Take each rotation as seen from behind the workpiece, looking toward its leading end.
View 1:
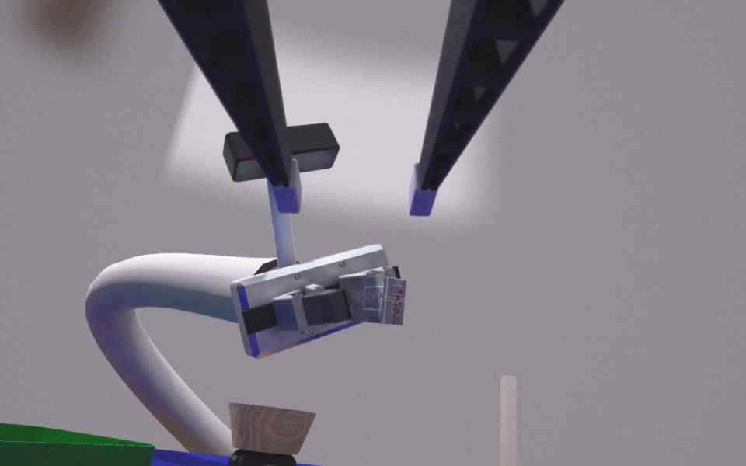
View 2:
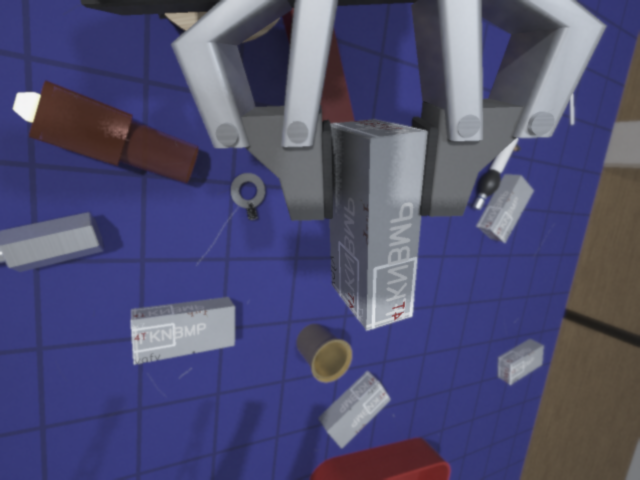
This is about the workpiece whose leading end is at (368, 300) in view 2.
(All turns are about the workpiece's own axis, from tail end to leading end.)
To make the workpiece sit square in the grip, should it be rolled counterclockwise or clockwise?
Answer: Clockwise
